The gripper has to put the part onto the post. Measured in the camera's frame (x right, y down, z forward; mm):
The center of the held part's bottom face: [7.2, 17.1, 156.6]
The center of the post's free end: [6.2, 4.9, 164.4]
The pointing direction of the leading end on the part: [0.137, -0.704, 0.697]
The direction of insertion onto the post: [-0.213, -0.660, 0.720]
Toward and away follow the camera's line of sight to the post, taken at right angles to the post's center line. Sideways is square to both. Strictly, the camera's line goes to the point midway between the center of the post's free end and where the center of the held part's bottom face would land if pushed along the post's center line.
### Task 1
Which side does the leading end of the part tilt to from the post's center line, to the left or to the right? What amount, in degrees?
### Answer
right, 20.2°
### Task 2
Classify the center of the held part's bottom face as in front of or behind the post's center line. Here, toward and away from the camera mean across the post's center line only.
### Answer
behind
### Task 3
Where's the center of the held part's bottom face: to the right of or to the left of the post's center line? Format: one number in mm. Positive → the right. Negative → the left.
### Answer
-2.9
